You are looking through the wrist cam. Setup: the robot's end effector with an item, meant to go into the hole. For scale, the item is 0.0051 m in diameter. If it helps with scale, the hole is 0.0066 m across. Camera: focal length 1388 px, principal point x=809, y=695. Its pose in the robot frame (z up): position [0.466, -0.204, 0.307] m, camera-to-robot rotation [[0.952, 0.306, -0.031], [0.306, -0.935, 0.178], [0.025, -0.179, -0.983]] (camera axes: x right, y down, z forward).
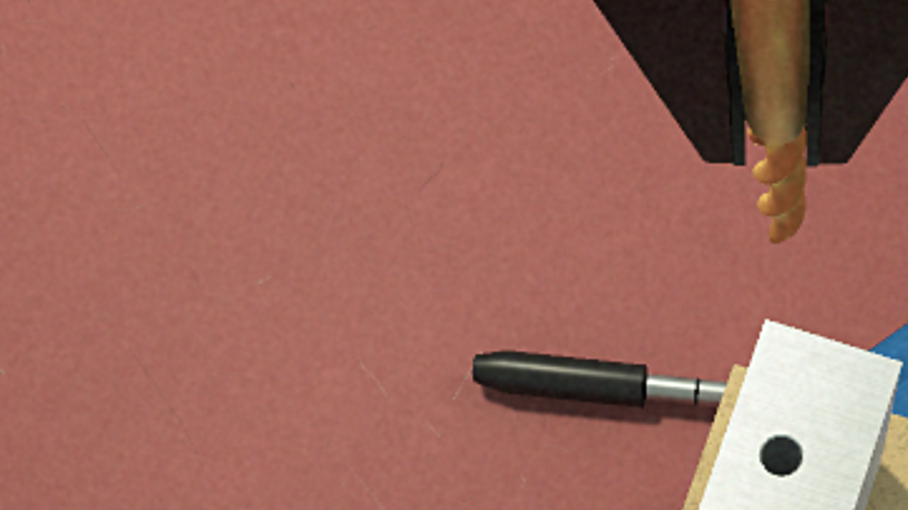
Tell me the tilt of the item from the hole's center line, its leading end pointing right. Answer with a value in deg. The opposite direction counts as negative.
1
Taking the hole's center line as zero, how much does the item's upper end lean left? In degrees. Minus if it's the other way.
1
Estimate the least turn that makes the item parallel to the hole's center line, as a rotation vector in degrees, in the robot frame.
[-16, -4, 0]
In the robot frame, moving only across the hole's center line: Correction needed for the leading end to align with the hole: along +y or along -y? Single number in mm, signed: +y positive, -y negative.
-0.6
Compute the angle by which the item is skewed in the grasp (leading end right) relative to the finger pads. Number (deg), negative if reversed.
1
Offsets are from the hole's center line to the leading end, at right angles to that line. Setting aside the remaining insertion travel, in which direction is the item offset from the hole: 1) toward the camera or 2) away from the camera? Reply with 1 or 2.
2
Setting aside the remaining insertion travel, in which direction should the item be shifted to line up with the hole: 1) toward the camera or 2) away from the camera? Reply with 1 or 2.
1
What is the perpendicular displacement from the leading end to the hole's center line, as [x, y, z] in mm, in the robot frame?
[0.4, -0.6, 0.0]
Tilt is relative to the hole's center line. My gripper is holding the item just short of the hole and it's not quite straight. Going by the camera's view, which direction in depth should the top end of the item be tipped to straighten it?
Away from the camera
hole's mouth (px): x=781, y=455
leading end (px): x=782, y=222
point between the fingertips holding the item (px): x=775, y=147
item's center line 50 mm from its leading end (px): x=773, y=68
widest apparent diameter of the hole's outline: 41 px
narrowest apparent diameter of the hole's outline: 39 px
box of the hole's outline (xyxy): [760, 435, 801, 475]
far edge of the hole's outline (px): x=781, y=435
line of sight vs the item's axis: 12°
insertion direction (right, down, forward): [-0.03, 0.18, 0.98]
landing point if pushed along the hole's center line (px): x=780, y=451
